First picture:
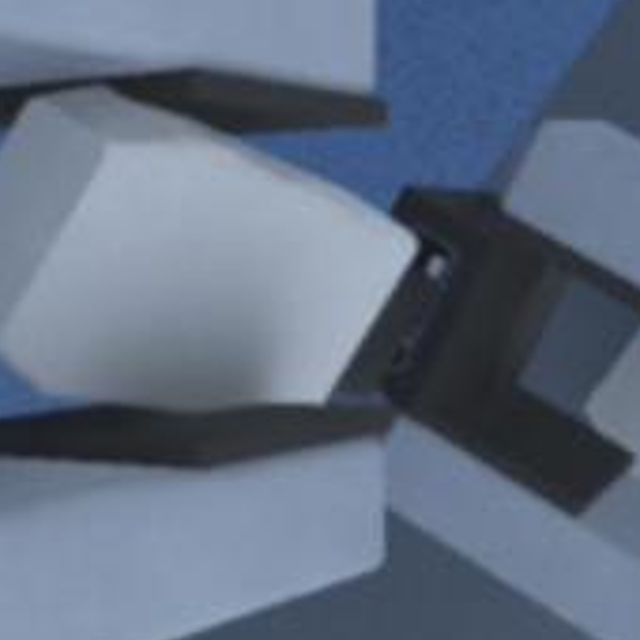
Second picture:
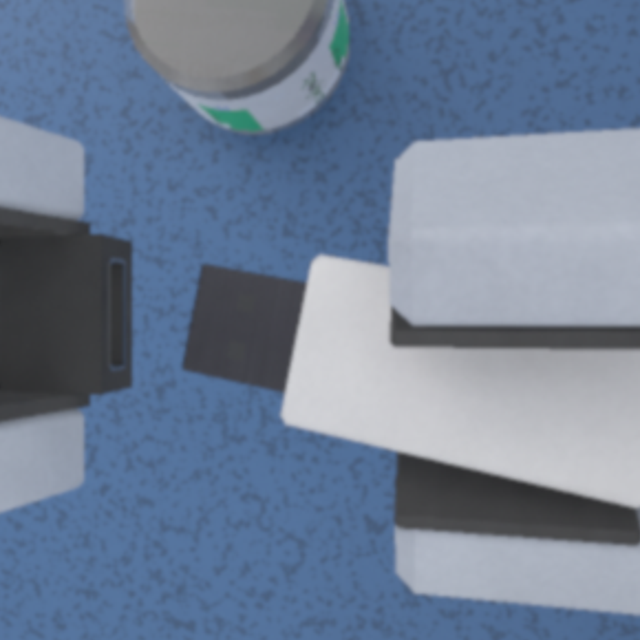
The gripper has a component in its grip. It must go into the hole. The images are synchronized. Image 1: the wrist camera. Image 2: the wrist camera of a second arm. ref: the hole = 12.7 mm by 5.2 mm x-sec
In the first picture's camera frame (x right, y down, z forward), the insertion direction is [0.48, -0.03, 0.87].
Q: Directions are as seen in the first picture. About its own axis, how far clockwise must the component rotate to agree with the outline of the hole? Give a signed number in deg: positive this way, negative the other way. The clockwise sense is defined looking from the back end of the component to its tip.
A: -1
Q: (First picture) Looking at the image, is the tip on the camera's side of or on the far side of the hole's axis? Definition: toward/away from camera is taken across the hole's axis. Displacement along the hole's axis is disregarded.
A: camera's side
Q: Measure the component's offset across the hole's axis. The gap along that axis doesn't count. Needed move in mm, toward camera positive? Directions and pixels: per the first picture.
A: -4 mm
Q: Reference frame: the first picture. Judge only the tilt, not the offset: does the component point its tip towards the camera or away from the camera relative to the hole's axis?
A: away
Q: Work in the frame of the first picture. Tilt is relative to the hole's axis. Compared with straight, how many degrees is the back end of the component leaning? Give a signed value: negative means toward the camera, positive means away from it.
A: -7°
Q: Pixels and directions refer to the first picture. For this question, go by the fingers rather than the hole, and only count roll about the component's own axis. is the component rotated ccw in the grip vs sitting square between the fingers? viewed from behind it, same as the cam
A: no
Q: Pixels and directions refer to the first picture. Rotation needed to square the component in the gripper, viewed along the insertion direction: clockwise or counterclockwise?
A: Counterclockwise
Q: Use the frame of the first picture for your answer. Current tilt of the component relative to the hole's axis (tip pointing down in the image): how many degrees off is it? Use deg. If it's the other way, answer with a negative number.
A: 9
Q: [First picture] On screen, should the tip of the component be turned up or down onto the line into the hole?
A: up
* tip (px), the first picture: [386, 327]
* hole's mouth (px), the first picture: [406, 298]
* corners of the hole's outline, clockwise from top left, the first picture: [413, 226], [456, 253], [399, 370], [358, 342]
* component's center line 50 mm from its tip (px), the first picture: [27, 224]
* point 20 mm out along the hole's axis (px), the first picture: [286, 305]
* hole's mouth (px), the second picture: [117, 314]
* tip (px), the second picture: [196, 316]
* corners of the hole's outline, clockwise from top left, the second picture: [110, 260], [124, 263], [124, 365], [110, 368]
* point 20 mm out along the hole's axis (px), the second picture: [283, 314]
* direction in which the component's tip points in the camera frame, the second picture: [-0.92, -0.19, 0.33]
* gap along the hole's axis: 11 mm
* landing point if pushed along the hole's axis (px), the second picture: [103, 316]
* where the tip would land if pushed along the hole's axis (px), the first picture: [446, 322]
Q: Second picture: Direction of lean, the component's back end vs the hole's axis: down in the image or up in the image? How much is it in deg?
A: down, 11°
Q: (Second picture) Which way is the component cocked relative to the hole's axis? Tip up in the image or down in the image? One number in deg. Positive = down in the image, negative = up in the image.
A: -11
